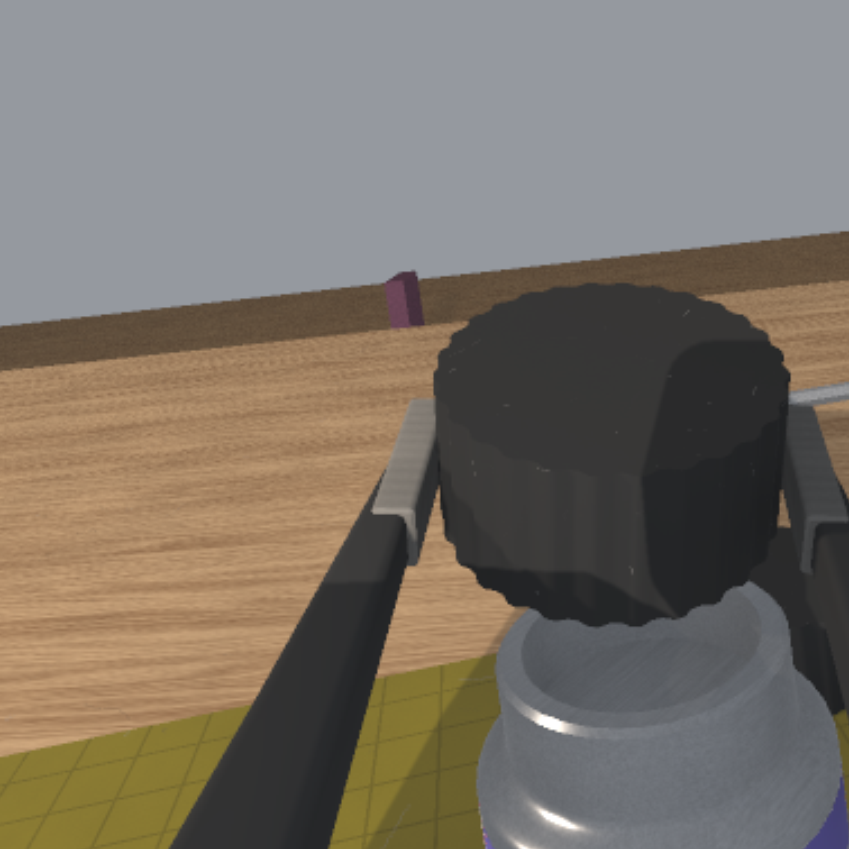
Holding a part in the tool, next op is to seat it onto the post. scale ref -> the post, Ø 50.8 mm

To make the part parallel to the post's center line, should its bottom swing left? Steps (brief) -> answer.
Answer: Bottom at (609, 496)
20 mm back along its center line: (611, 396)
If it were straight, that would be at (594, 384)
The difference has a component of 15.0 px right
At about 6.0 px/mm, that's 15.0 / 6.0 = 2.5 mm
Its tail end leans asin(2.5 / 20) = 7° that way, so its bottom points left
Answer: no
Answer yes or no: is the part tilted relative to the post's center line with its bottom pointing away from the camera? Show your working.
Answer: If it were straight, the part would be seen about 66° from end-on
It's seen about 51° from end-on
Its tail end leans 66 - 51 = 15° toward the camera, so its bottom points away from the camera
Answer: yes
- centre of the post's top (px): (640, 633)
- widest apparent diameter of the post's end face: 284 px
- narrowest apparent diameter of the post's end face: 161 px
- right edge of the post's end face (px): (779, 612)
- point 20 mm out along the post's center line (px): (625, 523)
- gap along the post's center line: 24.6 mm
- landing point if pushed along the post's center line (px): (628, 631)
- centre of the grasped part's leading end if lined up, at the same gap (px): (622, 497)
